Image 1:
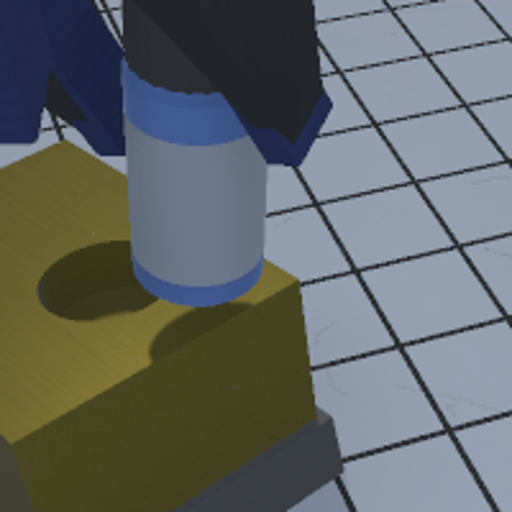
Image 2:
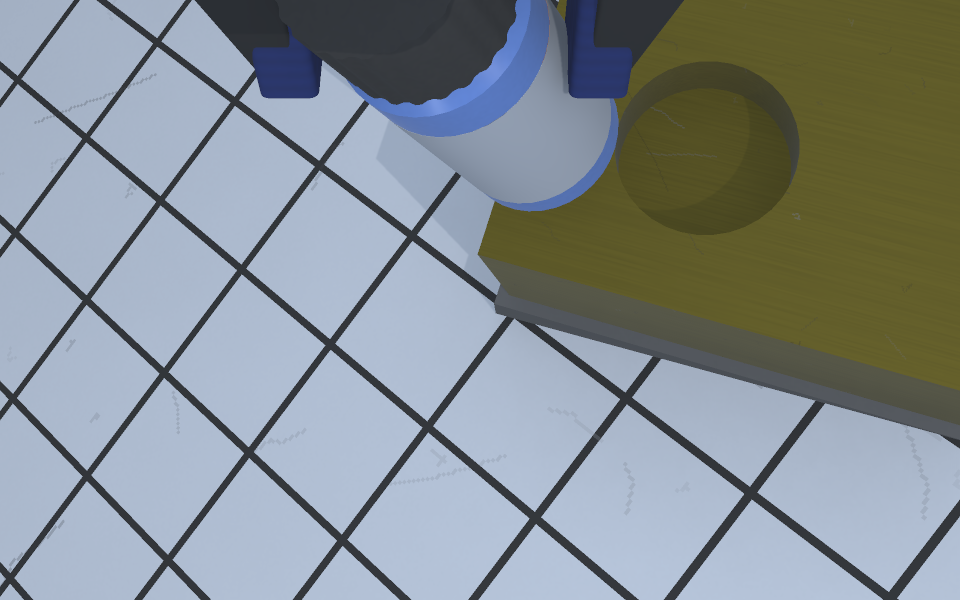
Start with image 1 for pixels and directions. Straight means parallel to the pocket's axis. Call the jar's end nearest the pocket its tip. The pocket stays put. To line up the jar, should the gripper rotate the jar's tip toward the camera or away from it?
Rotate the tip 8° toward the camera.

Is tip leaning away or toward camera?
away

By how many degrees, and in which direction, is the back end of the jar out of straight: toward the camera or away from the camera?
8°, toward the camera

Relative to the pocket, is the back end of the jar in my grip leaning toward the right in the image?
Yes

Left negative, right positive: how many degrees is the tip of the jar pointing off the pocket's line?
-7°

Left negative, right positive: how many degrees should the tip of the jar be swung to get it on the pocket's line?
7°

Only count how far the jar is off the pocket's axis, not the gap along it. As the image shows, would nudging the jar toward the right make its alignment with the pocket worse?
Yes

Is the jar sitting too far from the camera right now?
No

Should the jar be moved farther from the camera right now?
Yes

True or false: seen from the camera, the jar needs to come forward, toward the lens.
False
